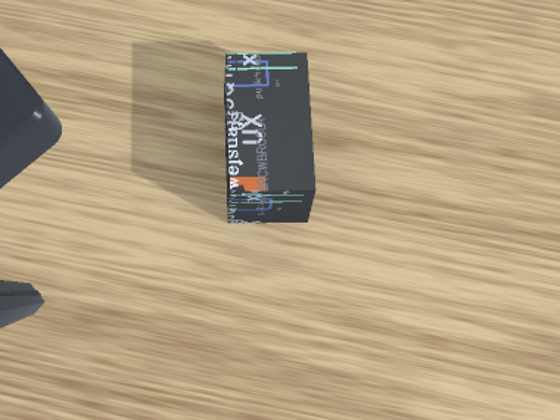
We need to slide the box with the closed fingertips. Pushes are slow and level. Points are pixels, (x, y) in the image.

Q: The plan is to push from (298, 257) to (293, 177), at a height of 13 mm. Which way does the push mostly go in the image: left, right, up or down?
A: up

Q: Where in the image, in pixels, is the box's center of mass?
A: (267, 138)

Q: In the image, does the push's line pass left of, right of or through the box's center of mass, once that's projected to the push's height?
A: Right of it

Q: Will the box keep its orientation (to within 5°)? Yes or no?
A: No
